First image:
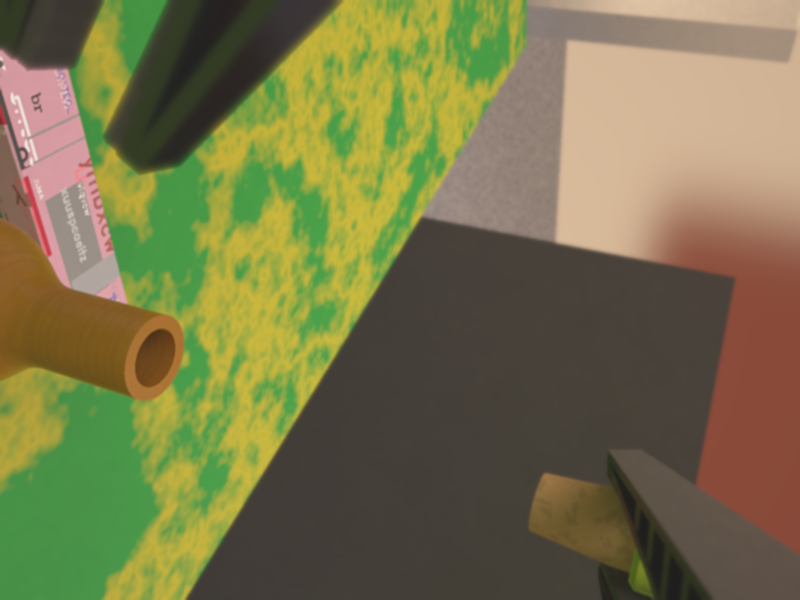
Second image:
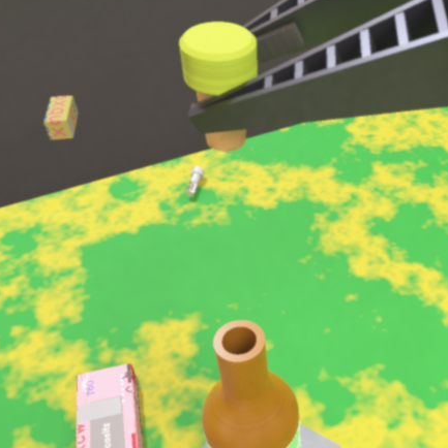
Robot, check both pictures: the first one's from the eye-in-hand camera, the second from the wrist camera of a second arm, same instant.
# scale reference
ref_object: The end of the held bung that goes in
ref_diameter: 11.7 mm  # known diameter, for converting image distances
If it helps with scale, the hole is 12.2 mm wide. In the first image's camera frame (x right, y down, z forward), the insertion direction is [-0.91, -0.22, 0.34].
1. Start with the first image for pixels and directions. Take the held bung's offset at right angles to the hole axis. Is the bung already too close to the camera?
Yes

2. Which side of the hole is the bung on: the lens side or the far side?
the lens side

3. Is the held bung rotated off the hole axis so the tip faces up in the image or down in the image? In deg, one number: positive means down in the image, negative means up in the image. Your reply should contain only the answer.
-1

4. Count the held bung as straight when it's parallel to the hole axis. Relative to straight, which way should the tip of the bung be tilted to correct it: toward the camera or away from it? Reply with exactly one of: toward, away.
toward

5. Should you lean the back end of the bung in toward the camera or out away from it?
away

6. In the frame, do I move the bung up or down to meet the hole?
up

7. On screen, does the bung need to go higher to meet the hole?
Yes

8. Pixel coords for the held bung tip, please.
[538, 501]

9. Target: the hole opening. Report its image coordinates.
[155, 357]

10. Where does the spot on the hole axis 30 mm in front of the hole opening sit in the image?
[285, 396]

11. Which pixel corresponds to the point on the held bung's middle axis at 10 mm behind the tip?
[599, 521]

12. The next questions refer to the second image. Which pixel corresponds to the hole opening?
[239, 340]

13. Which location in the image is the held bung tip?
[226, 140]

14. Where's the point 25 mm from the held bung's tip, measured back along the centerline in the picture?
[218, 42]

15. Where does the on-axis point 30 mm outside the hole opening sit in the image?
[230, 282]

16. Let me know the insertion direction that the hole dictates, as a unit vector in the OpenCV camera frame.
[-0.01, 0.67, 0.74]

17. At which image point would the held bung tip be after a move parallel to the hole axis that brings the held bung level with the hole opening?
[251, 333]

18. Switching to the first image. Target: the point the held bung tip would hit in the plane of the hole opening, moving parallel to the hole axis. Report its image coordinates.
[142, 378]

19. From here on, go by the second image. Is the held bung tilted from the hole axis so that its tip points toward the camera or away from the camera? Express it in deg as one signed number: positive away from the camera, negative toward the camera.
1

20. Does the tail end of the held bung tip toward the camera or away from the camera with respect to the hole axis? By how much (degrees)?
toward, 1°
